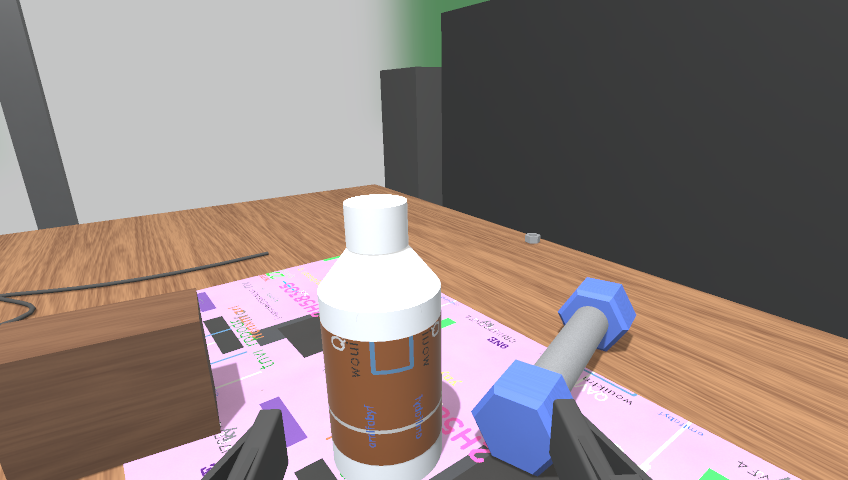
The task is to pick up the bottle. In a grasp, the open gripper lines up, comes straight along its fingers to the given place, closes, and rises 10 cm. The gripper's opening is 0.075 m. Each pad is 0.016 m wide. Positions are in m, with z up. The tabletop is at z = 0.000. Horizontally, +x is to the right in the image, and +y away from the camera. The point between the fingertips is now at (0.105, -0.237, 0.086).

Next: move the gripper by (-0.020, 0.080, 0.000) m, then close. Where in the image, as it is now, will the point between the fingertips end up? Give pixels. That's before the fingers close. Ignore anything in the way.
(377, 304)

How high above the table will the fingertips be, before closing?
0.087 m

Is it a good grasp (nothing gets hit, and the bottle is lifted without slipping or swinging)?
Yes
